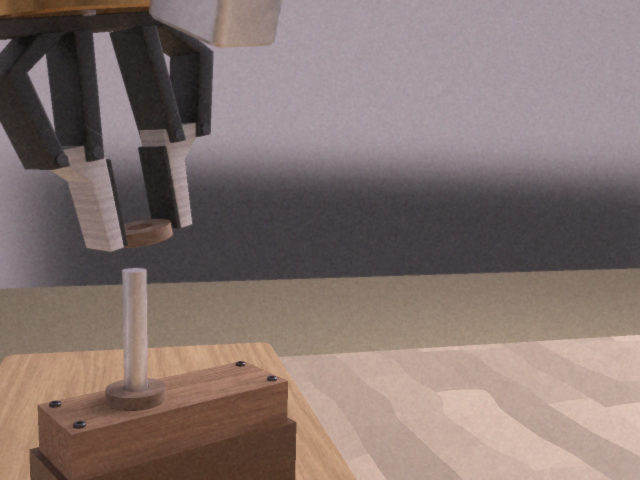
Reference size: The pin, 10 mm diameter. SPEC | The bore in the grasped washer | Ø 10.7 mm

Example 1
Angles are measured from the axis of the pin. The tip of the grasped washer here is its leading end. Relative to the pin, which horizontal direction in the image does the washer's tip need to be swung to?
Left
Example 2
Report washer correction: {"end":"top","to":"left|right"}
{"end":"top","to":"right"}
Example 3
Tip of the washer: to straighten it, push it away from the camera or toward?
Toward
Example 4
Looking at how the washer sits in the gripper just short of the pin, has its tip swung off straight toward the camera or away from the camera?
Its tip has swung 5° away from the camera.
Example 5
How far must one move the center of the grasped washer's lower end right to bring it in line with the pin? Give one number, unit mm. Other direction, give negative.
-4
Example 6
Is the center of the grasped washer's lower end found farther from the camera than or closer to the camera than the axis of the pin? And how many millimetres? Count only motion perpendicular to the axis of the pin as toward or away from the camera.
Can't tell exactly from this view: probably between 4 mm closer and 6 mm farther. A closer look or another angle would help.
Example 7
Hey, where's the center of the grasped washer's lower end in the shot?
(142, 239)
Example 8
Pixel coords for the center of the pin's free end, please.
(134, 270)
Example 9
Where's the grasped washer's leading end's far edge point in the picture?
(141, 233)
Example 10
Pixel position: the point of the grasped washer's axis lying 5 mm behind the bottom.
(140, 228)
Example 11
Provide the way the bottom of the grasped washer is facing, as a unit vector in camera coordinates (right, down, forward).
[0.12, 0.96, 0.26]
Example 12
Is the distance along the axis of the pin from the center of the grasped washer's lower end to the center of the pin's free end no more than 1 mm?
No
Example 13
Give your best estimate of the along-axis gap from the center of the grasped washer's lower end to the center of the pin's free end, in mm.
13 mm
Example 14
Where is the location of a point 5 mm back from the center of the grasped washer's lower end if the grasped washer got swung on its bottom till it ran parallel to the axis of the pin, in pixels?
(142, 227)
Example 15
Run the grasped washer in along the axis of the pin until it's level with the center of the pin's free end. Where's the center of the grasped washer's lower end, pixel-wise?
(142, 269)
